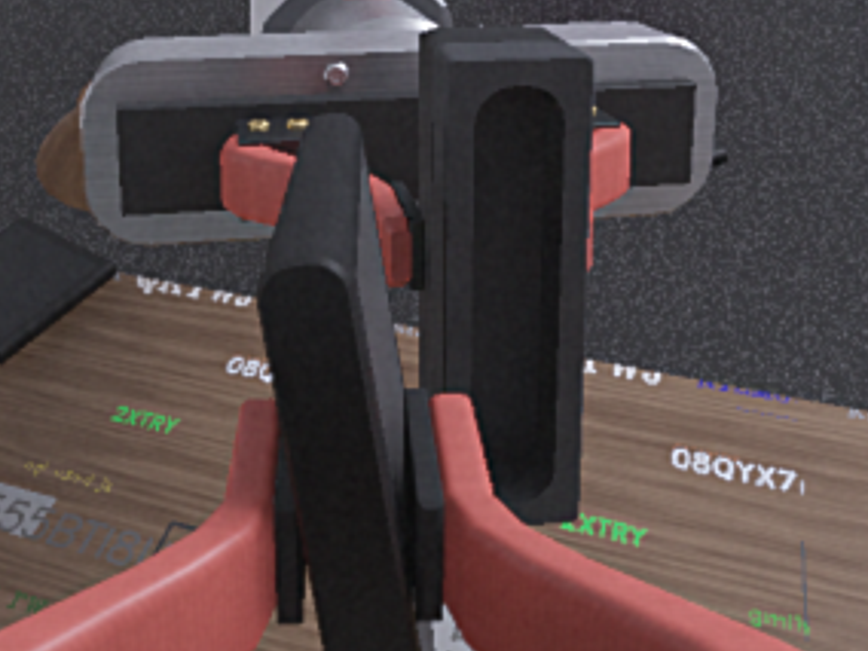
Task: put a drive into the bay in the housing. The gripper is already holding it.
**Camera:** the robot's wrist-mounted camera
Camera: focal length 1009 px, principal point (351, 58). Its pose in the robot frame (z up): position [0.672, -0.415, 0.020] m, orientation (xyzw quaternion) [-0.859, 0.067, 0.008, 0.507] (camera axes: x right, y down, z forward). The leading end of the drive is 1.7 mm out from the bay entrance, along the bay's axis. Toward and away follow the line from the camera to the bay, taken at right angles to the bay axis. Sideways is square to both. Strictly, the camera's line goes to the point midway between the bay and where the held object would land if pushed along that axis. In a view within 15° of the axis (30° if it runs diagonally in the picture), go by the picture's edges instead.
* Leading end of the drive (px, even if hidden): (363, 317)
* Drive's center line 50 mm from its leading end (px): (358, 543)
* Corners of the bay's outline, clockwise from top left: (474, 88), (566, 85), (554, 500), (469, 505)
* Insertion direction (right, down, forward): [-0.08, -0.19, 0.98]
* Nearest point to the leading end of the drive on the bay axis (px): (519, 309)
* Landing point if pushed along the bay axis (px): (362, 312)

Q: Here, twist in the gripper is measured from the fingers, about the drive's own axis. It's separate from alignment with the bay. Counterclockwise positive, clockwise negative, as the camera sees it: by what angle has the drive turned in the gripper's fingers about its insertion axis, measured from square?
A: 9°

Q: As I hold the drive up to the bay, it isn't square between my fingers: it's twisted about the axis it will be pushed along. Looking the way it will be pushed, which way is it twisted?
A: Counterclockwise

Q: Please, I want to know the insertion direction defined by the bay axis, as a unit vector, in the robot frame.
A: [0.00, 0.95, -0.30]

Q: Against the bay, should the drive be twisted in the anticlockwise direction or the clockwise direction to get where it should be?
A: clockwise

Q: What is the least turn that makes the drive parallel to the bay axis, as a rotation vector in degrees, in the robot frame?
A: [2, 2, 5]

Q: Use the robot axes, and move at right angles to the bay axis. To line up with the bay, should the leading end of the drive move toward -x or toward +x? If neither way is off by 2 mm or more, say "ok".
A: +x

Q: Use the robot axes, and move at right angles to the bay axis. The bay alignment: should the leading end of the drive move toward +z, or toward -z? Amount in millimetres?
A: -z, 1.9 mm

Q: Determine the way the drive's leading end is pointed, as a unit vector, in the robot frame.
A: [0.09, 0.94, -0.34]

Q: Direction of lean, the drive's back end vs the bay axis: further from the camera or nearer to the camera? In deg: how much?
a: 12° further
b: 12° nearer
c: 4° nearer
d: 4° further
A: c

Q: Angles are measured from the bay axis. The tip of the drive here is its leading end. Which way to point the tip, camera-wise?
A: Toward the camera.
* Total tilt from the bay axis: 6°
